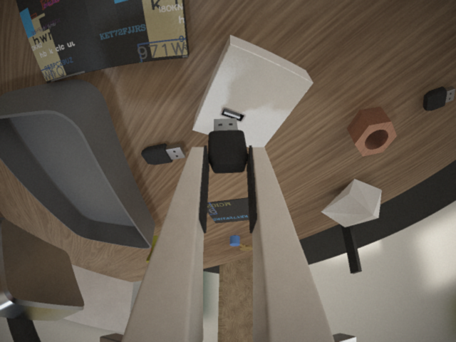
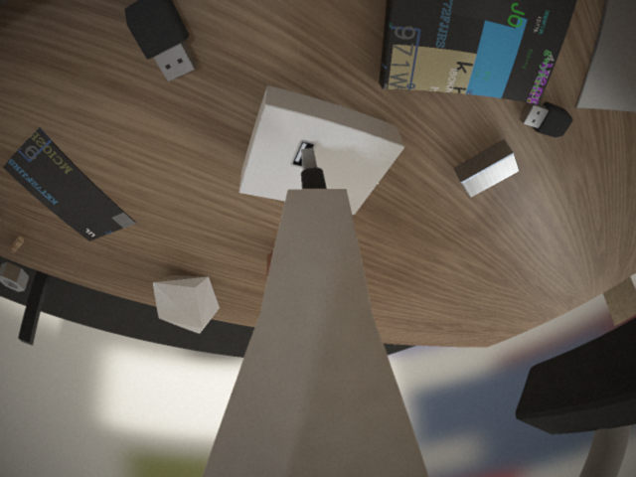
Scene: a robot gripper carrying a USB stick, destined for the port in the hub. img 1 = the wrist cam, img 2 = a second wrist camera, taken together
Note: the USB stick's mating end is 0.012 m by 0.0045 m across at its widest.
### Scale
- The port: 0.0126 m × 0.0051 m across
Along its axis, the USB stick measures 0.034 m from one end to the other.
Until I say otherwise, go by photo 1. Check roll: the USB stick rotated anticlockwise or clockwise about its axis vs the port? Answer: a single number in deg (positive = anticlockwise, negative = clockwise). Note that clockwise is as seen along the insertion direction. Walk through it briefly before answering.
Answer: Across its leading end, its midline runs from (213, 122) to (236, 121)
Matched to the port, that would run from (214, 118) to (235, 124)
So it's rolled about 23° anticlockwise
Final answer: 23
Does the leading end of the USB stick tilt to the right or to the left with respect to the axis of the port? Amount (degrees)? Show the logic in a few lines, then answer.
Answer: Leading end at (225, 121)
30 mm back along its center line: (228, 162)
If it were straight, that would be at (223, 165)
The difference has a component of 4.8 px to the right
At about 2.29 px/mm, that's 4.8 / 2.29 = 2.1 mm
Its rear end leans asin(2.1 / 30) = 4° that way, so its leading end points to the left
Final answer: 4 degrees left
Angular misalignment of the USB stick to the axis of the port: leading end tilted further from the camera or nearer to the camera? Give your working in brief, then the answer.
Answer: If it were straight, the USB stick would be seen about 39° from end-on
It's seen about 35° from end-on
Its rear end leans 39 - 35 = 4° nearer to the camera, so its leading end points further from the camera
Final answer: further
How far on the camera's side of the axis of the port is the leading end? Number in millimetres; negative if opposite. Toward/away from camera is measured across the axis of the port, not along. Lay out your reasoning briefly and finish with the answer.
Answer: Photo 1: leading end at (225, 121), port at (232, 114)
Photo 2: leading end at (307, 159), port at (302, 154)
Let g be the gap along the axis, d the offset away from photo 1's camera, and s the offset to the right in photo 1
s ≈ -4.2 mm
In photo 1 it looks 3.6 mm out along the axis: 0.61 g + 0.8 d + 0.02 s = 3.6
In photo 2 it looks 1.7 mm across the axis (right is positive): -1.0 d - 0.01 s = 1.7
Solving: g = 8.2 mm, d = -1.7 mm
Final answer: 1.7
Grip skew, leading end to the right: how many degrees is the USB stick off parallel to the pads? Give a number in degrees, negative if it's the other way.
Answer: -3
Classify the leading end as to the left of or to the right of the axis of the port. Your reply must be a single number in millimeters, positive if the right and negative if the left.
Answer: -4.2
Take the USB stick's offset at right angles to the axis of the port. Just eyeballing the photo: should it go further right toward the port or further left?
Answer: It should go further right.
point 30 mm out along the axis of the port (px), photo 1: (233, 153)
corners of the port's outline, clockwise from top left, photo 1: (224, 108), (244, 115), (240, 121), (220, 114)
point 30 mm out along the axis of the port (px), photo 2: (306, 212)
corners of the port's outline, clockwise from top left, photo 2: (302, 141), (314, 144), (303, 166), (291, 164)
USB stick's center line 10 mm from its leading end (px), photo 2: (311, 179)
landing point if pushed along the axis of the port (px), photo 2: (306, 146)
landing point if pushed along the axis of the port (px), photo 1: (225, 112)
